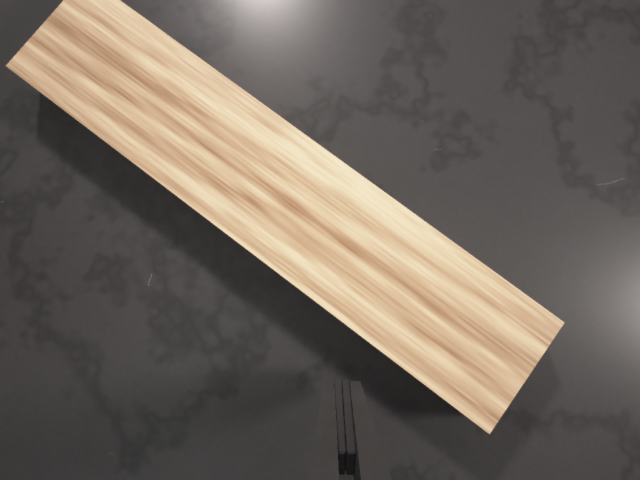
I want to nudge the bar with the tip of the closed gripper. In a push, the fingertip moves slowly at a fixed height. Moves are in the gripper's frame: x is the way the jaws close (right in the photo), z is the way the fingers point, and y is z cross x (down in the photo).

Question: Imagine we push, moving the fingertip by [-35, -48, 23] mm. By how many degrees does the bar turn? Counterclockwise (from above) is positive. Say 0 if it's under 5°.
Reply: 0
